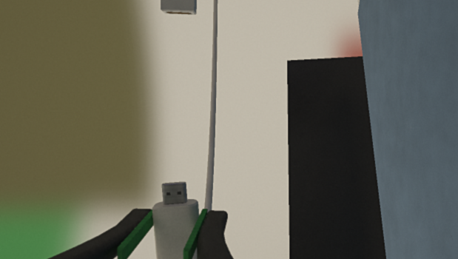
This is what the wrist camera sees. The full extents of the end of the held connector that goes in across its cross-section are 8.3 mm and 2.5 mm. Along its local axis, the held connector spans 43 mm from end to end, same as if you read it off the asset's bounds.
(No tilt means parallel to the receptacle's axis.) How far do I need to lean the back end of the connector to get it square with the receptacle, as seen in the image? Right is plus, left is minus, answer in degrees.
-6°

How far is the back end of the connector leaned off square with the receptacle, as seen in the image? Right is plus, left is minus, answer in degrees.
6°

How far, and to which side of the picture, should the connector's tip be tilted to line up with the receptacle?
6° to the right
